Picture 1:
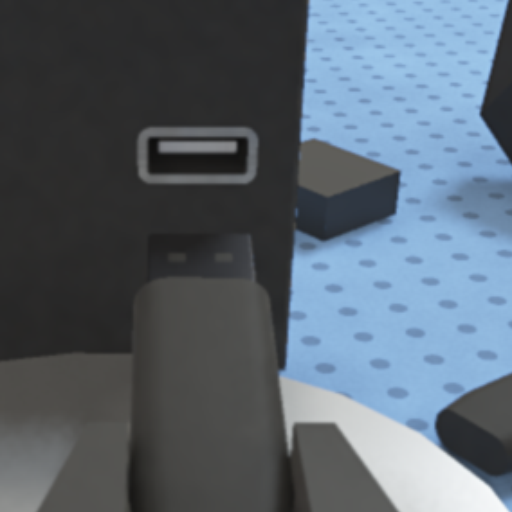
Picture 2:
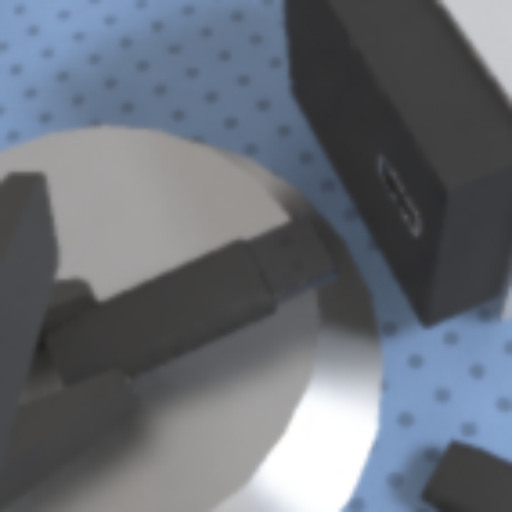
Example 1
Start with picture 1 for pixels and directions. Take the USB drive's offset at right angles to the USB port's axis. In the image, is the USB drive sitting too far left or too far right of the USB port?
Left
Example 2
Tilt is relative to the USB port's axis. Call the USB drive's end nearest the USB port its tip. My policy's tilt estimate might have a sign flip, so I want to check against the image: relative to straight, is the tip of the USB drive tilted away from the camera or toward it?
The tip is tilted toward the camera.
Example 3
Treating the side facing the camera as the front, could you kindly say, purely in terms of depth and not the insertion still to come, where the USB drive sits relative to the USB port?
Behind it
